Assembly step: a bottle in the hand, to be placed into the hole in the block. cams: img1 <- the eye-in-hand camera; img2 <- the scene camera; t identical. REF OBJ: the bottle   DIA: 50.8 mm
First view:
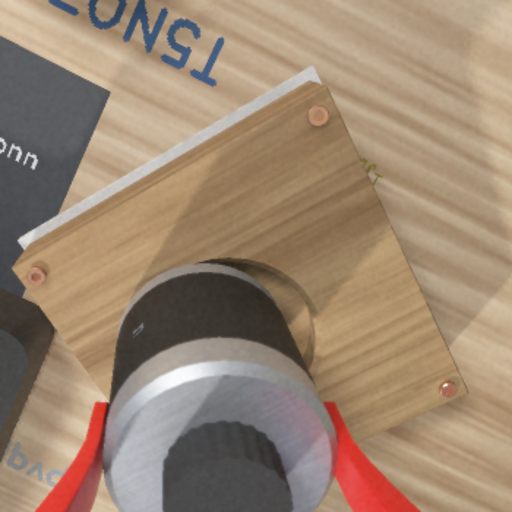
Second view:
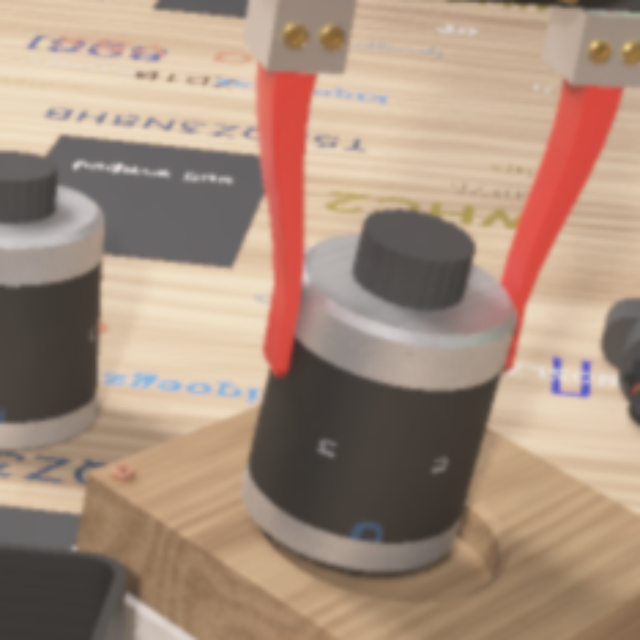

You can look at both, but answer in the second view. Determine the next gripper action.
Move the bottle 9 mm right. Then guide it straight in.

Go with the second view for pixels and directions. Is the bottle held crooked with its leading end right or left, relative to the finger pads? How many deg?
left, 2°
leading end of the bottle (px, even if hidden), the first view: [201, 339]
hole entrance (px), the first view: [226, 349]
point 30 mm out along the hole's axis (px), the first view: [234, 402]
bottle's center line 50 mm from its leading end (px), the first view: [216, 438]
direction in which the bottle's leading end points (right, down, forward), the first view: [-0.04, -0.38, 0.92]
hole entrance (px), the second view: [384, 527]
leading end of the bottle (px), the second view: [347, 515]
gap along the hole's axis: 1 mm
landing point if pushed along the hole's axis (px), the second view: [346, 518]
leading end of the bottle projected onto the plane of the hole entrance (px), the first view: [201, 337]
